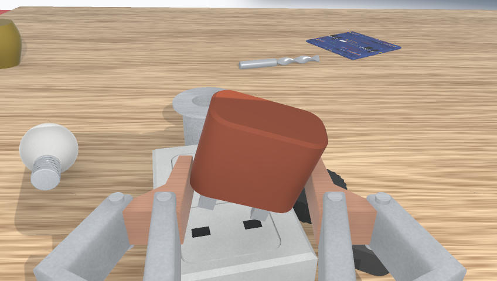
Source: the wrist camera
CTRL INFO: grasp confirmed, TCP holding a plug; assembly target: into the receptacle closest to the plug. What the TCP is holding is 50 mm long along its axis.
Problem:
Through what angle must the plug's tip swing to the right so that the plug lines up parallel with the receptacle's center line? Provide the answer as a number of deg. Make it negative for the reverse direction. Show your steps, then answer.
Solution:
Tip at (231,211)
30 mm back along its center line: (253,158)
If it were straight, that would be at (230,149)
The difference has a component of 22.5 px to the right
At about 2.73 px/mm, that's 22.5 / 2.73 = 8.2 mm
Its top leans asin(8.2 / 30) = 16° that way, so its tip points to the left
=> +16
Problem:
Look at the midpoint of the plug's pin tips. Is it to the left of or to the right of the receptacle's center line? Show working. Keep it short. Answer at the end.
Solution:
Tip at (231,211), receptacle at (227,227)
Gap along the axis ≈ 8.4 mm
Pushed straight in, it lands at (232,226)
Its miss has a component of 5.0 px to the right
Scale that way ≈ 2.38 px/mm
Offset = 5.0 / 2.38 = 2.1 mm
=> right
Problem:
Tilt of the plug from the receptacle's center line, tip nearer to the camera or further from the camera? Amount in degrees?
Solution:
8° further
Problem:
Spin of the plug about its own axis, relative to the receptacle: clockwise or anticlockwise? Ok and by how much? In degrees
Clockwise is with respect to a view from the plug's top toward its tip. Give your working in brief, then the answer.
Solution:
Across its tip, its midline runs from (198,204) to (264,218)
Matched to the receptacle, that would run from (197,210) to (263,212)
So it's rolled about 13° clockwise
=> 13° clockwise
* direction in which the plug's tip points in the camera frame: [-0.29, 0.75, 0.59]
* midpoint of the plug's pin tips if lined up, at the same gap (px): (226,212)
